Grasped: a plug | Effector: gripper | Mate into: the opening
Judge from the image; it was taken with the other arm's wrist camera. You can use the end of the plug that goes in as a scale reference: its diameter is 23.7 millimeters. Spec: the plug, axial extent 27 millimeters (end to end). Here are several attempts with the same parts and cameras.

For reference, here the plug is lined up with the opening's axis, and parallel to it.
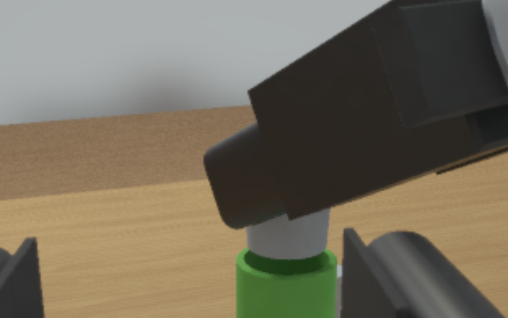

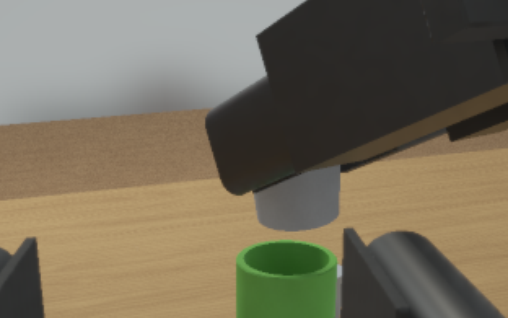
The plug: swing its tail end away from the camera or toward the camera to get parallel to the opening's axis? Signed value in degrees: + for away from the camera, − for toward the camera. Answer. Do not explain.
+4.4
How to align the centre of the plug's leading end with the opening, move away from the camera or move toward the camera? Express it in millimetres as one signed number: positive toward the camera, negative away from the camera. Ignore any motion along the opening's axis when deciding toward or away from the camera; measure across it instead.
-2.7
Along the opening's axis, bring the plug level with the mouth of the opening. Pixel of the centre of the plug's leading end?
(296,261)
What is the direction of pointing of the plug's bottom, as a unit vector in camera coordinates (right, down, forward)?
[0.12, 0.88, 0.46]

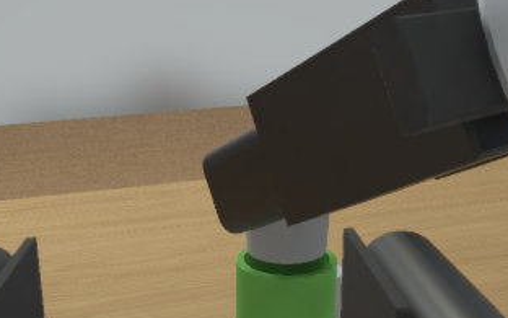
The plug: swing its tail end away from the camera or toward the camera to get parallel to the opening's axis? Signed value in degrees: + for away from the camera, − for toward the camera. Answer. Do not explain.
+0.1
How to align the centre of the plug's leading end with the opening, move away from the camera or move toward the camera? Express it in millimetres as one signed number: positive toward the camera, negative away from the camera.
0.0
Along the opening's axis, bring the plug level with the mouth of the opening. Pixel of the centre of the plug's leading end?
(286,257)
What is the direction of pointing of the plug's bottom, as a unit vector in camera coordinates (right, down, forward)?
[0.03, 0.92, 0.40]

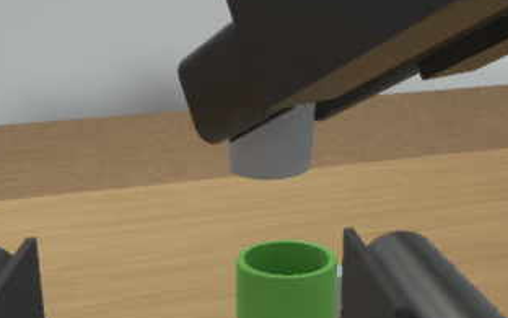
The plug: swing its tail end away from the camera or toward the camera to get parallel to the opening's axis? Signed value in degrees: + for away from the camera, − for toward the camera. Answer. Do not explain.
+3.1
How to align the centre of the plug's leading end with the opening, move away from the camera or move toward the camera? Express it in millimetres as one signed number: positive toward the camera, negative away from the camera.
0.0
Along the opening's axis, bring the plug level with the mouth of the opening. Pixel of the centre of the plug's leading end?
(268,257)
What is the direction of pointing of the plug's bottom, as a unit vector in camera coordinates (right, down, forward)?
[0.05, 0.89, 0.45]

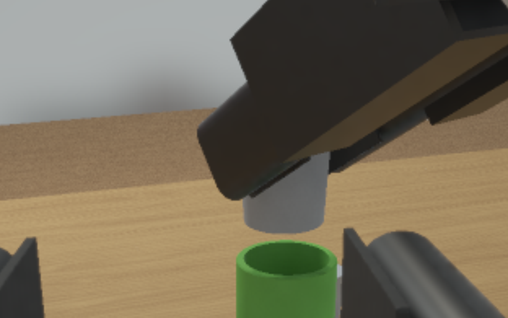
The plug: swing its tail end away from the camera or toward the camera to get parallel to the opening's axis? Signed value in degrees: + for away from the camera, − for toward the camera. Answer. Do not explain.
+0.6
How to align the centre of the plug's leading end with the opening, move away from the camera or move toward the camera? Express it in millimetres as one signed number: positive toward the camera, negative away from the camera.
+1.8
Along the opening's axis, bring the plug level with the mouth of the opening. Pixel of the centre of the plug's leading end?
(283,255)
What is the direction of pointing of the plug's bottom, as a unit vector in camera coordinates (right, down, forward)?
[0.03, 0.91, 0.41]

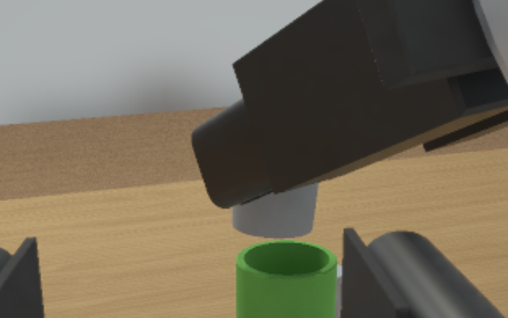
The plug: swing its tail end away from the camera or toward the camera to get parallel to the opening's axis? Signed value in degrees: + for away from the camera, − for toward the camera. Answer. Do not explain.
-3.5
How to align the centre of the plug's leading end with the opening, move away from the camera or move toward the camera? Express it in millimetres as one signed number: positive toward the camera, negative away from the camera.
-0.4
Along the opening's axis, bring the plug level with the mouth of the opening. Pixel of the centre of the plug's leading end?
(272,258)
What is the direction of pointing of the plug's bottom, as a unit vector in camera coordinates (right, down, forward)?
[-0.03, 0.94, 0.35]

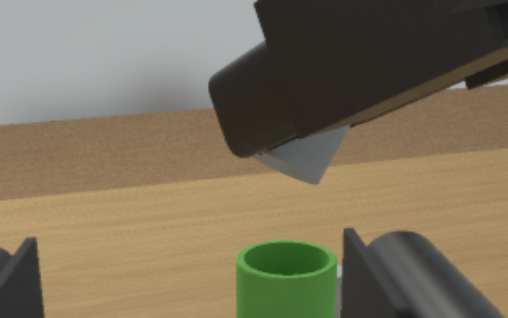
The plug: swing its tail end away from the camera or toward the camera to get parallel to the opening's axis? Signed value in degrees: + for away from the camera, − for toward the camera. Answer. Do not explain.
-24.8
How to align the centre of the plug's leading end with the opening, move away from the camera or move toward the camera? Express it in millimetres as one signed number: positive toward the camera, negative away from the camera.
-1.8
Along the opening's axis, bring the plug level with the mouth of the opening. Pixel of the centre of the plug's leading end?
(279,260)
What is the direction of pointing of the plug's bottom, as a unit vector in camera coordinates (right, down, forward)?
[-0.43, 0.90, 0.02]

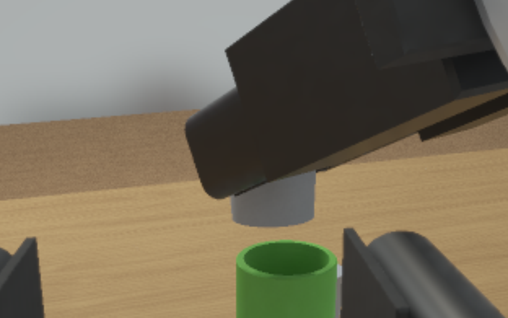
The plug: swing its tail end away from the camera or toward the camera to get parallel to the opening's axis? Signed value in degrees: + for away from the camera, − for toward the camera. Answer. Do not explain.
-6.1
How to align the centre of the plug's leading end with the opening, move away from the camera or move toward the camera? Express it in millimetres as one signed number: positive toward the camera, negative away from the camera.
-2.9
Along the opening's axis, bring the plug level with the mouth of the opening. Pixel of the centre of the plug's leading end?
(272,261)
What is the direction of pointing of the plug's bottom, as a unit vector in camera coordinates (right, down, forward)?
[0.05, 0.95, 0.30]
